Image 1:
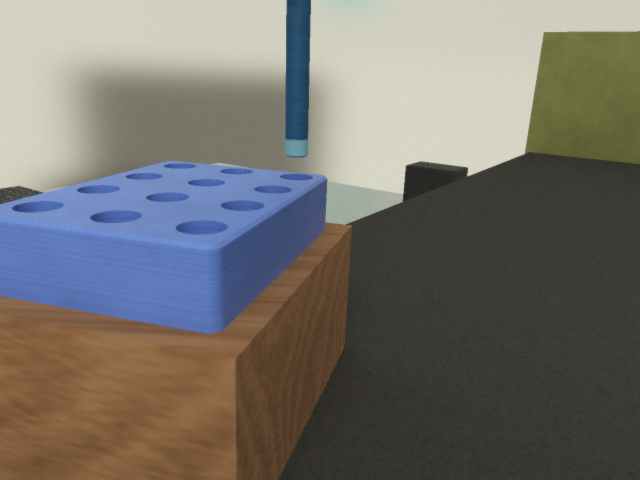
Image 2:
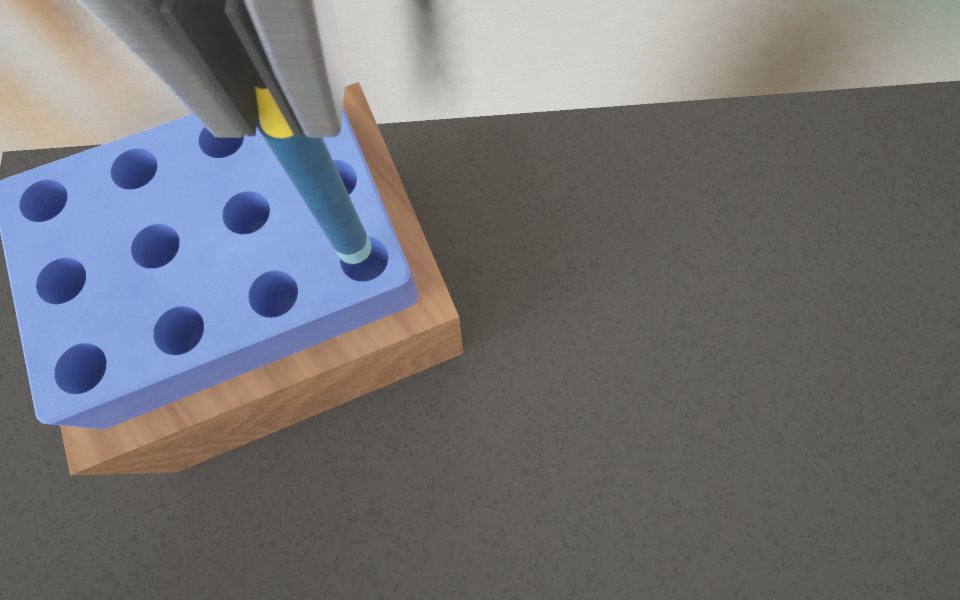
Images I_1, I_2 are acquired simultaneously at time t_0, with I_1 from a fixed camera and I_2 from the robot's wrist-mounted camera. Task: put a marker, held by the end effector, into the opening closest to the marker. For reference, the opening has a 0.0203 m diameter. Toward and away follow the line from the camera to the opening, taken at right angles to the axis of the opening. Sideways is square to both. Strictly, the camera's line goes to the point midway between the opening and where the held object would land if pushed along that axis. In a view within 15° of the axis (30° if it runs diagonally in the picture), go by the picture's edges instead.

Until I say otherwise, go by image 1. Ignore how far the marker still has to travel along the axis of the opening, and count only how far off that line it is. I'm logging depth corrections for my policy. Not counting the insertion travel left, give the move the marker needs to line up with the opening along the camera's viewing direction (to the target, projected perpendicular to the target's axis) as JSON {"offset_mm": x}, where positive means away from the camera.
{"offset_mm": 1.3}
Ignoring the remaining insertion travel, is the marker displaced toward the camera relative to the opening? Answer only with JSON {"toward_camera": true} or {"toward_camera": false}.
{"toward_camera": true}
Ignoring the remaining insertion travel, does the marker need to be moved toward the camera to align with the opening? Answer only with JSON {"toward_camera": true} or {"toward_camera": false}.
{"toward_camera": false}
